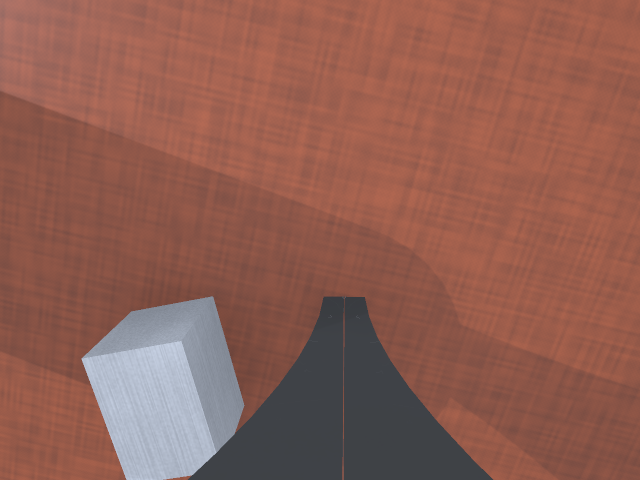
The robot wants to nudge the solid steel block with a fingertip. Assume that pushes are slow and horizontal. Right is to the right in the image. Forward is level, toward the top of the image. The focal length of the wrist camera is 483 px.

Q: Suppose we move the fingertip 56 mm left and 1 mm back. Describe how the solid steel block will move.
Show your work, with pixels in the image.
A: The push goes from (344, 316) to (146, 313).
In the image, it goes mostly left.
The center of mass is at (173, 385). Projected to the push's height, it's at (182, 370).
The push's line passes above the center of mass.
Pushing left, above the center of mass, turns it counterclockwise.
Answer: It slides, and turns counterclockwise by about 50° (seen from above).

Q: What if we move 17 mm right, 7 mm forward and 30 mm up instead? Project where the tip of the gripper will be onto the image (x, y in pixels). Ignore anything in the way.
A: (425, 345)
